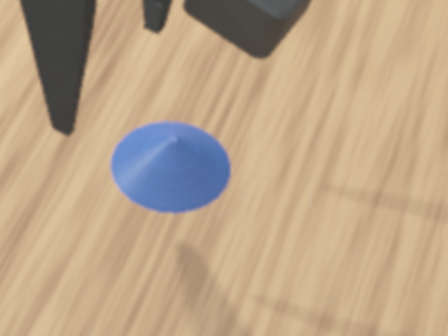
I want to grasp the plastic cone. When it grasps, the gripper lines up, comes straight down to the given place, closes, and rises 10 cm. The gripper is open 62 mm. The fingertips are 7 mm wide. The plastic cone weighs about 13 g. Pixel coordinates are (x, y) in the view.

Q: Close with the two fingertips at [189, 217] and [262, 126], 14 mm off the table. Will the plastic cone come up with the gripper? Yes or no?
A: No
